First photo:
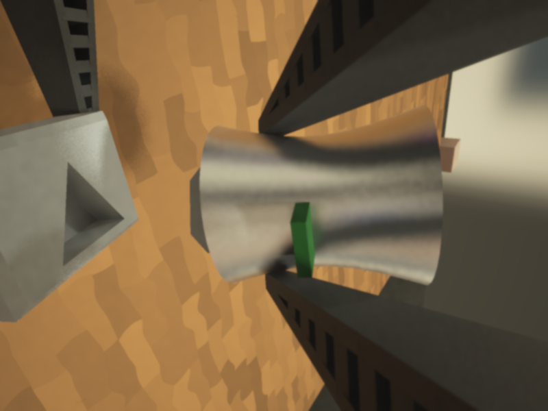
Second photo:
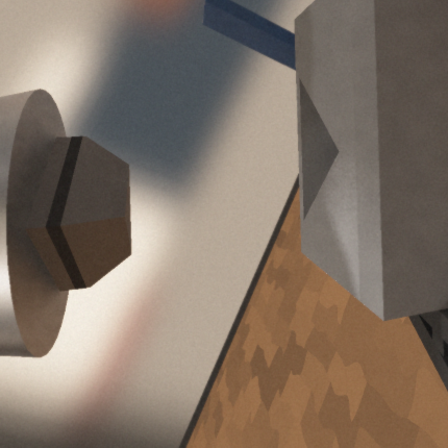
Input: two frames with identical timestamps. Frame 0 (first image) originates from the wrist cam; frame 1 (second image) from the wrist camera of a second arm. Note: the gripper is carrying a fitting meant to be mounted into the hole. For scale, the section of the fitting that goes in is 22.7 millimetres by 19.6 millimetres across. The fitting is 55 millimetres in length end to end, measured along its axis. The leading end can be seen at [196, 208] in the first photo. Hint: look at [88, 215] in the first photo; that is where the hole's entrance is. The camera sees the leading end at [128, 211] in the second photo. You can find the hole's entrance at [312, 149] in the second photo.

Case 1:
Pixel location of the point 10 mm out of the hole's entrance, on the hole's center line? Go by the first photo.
[122, 213]
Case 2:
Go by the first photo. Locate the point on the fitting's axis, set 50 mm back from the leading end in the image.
[396, 198]
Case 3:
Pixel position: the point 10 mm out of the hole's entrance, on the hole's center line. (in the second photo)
[247, 152]
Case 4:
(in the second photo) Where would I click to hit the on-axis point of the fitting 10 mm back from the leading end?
[44, 218]
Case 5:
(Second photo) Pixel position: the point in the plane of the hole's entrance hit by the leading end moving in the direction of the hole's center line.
[309, 196]
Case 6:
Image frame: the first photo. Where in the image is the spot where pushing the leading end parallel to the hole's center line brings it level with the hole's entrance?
[110, 211]
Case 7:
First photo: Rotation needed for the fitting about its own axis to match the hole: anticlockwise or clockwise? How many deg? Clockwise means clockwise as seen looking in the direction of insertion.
Clockwise, 2°
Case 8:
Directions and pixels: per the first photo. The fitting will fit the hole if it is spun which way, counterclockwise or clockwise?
clockwise
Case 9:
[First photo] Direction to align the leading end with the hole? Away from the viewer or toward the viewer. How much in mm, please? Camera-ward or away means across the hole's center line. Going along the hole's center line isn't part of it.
Toward, 8.3 mm
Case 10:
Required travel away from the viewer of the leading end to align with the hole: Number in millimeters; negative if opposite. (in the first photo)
-8.3
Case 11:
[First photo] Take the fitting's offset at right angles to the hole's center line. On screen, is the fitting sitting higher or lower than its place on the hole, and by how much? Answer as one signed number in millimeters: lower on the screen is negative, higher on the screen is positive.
+0.7 mm
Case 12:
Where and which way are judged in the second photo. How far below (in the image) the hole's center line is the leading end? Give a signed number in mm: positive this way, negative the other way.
7.6
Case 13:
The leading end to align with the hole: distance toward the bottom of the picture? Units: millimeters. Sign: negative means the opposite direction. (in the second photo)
-7.6
